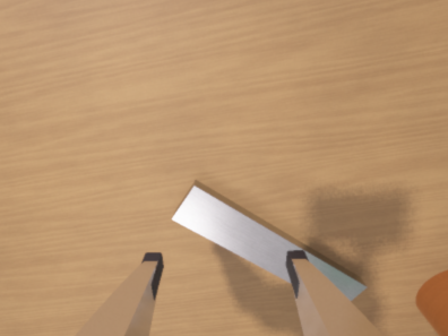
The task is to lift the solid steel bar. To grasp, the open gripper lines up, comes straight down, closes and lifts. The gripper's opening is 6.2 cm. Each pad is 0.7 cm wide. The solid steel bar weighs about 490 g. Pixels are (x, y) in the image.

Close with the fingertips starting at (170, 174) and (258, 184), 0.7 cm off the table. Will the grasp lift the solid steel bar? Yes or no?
No
